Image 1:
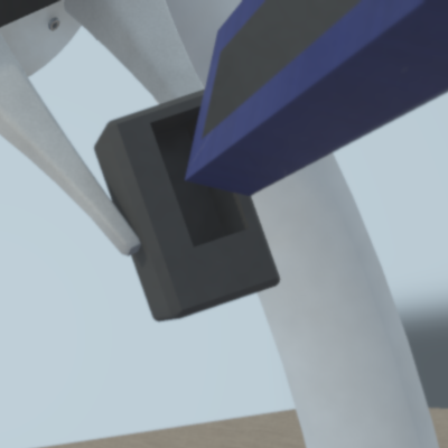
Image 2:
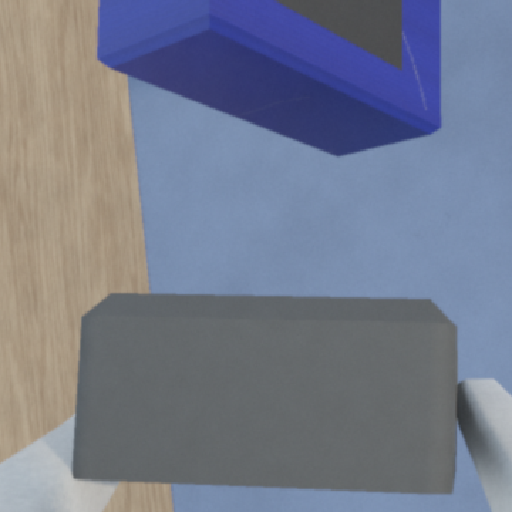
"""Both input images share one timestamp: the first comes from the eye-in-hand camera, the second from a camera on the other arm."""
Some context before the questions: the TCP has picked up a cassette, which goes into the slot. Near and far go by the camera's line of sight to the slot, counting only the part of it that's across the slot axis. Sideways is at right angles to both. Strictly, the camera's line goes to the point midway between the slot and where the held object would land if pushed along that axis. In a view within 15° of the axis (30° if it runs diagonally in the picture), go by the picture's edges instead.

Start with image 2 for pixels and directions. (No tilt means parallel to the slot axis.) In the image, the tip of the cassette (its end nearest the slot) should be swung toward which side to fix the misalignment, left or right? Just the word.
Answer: left

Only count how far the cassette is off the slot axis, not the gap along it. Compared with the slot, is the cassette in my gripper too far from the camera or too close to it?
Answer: It's too close to the camera.
